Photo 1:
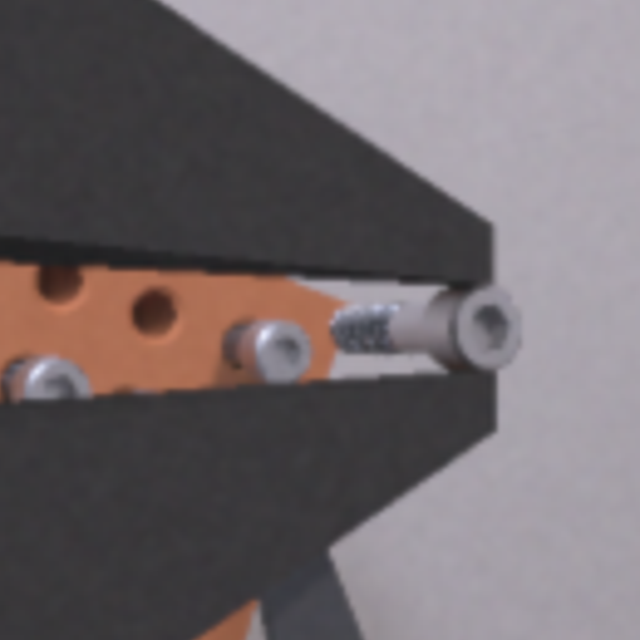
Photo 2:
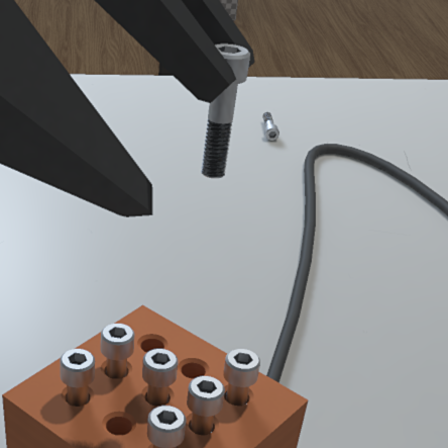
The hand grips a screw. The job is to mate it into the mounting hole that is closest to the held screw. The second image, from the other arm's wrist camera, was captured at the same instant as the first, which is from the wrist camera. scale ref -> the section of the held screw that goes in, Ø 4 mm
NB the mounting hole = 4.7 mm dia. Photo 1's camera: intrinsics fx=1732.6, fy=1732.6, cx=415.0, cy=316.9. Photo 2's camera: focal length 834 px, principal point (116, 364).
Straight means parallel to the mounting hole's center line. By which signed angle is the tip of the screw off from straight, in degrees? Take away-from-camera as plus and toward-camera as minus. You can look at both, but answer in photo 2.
-4°
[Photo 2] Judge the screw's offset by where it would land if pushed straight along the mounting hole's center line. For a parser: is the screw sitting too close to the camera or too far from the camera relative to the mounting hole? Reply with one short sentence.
It is too far from the camera.
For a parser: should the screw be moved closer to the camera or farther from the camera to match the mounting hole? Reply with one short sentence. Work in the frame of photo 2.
It should be moved closer to the camera.
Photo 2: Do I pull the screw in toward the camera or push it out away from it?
Pull it in toward the camera, 1.3 mm.
